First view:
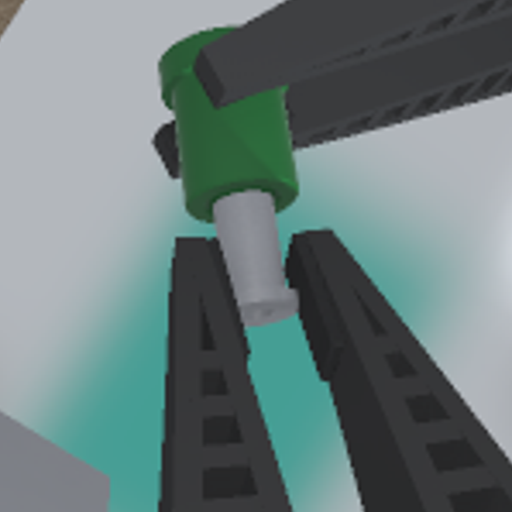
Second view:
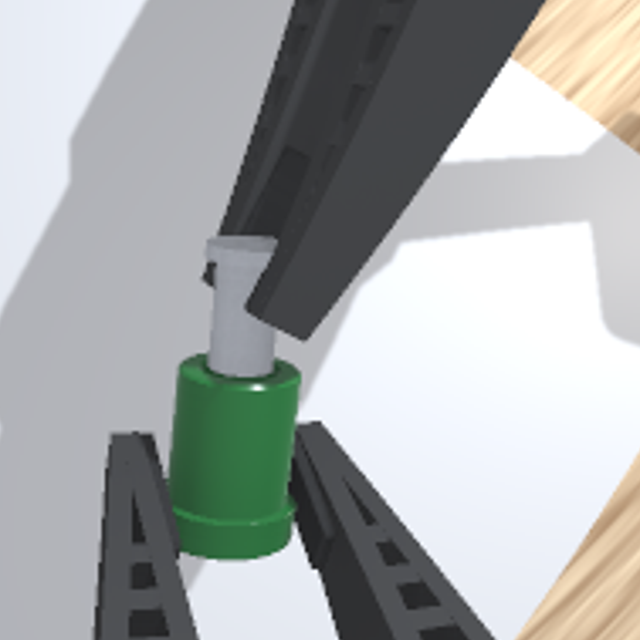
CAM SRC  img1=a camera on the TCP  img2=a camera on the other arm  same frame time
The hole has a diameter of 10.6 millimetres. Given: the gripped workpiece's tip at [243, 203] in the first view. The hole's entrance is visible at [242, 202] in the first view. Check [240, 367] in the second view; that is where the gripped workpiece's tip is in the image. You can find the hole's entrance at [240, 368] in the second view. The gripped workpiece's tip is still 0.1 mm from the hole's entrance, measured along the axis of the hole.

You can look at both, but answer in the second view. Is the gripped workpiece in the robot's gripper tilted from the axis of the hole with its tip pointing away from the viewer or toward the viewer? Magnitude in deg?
0°
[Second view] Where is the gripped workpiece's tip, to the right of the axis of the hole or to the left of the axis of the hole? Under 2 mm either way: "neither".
neither
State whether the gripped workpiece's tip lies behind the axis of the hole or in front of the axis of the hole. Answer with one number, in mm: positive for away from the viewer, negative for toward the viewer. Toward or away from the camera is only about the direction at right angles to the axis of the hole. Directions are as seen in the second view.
0.0
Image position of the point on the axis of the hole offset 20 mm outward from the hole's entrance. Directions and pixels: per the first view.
[260, 334]
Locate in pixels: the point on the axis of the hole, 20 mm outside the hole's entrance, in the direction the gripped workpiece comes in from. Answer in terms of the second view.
[252, 221]
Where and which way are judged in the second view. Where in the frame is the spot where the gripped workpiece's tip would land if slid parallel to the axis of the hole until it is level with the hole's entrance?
[240, 368]
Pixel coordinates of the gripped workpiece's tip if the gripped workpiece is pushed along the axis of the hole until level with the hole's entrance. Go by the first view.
[242, 202]
